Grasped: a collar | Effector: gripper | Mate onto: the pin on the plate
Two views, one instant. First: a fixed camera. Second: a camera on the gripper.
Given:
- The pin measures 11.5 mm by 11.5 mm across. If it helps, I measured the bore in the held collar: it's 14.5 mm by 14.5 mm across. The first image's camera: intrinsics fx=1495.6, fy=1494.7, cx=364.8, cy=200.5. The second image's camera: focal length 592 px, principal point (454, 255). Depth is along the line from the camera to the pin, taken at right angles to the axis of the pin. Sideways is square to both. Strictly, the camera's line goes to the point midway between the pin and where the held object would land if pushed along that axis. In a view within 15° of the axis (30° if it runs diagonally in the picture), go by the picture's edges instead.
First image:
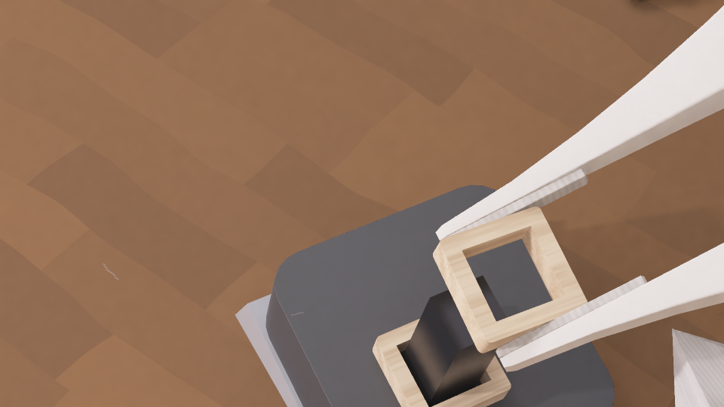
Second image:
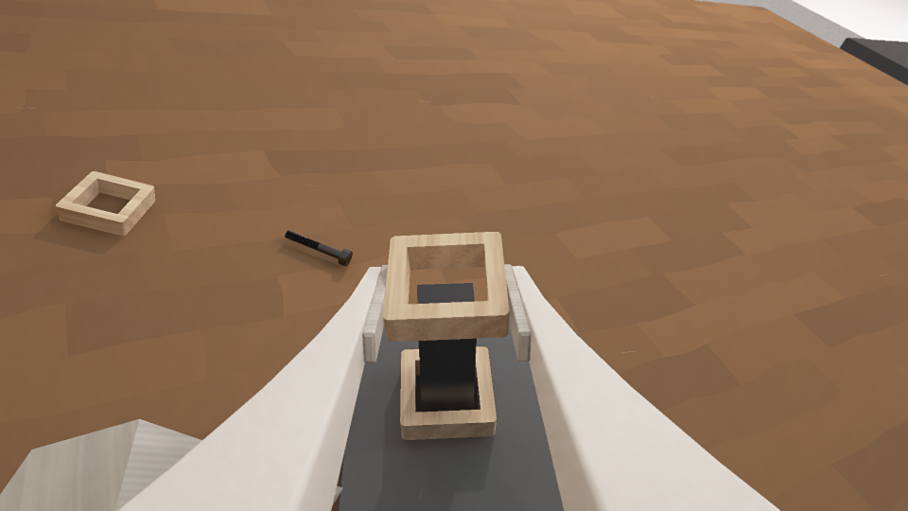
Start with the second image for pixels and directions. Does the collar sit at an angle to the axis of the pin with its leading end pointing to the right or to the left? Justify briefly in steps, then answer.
Leading end at (447, 295)
10 mm back along its center line: (444, 256)
If it were straight, that would be at (447, 255)
The difference has a component of 3.1 px to the left
At about 5.78 px/mm, that's 3.1 / 5.78 = 0.5 mm
Its back end leans asin(0.5 / 10) = 3° that way, so its leading end points to the right
=> right
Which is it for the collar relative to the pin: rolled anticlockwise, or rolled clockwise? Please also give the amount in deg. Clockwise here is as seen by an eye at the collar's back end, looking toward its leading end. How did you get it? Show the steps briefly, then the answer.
Across its leading end, its midline runs from (390, 298) to (504, 293)
Matched to the pin, that would run from (390, 299) to (504, 291)
So it's rolled about 2° clockwise
=> clockwise, 2°
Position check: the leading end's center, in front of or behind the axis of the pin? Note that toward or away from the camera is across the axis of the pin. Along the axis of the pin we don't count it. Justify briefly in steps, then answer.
The second image: leading end at (447, 295), pin at (446, 303)
The first image: leading end at (504, 285), pin at (471, 312)
Let g be the gap along the axis, d the offset away from the second image's camera, and s the offset to the right in the second image
s ≈ 0.3 mm
In the second image it looks 1.5 mm out along the axis: 0.69 g + 0.72 d = 1.5
In the first image it looks 7.4 mm out along the axis: 0.44 g - 0.71 d + 0.55 s = 7.4
Solving: g = 7.8 mm, d = -5.4 mm
=> in front
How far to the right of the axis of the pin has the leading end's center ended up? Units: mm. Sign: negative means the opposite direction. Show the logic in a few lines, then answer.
Leading end at (447, 295), pin at (446, 303)
Gap along the axis ≈ 7.8 mm
Pushed straight on, it lands at (447, 324)
Its miss has a component of 1.4 px to the right
Scale that way ≈ 5.09 px/mm
Offset = 1.4 / 5.09 = 0.3 mm
=> 0.3
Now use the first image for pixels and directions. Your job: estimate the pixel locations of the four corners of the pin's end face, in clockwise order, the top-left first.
(429, 297), (482, 275), (512, 327), (458, 350)
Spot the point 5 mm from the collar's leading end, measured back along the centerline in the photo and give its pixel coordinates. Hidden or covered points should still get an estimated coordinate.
(512, 274)
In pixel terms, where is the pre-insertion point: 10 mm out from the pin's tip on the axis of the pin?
(482, 291)
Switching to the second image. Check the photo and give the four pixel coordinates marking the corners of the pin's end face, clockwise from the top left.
(417, 284), (472, 282), (477, 324), (417, 326)
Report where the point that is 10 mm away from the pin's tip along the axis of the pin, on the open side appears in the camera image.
(446, 267)
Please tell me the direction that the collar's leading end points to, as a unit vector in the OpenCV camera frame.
[0.05, 0.73, 0.68]
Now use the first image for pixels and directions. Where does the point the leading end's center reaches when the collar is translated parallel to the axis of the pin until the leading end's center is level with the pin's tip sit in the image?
(495, 301)
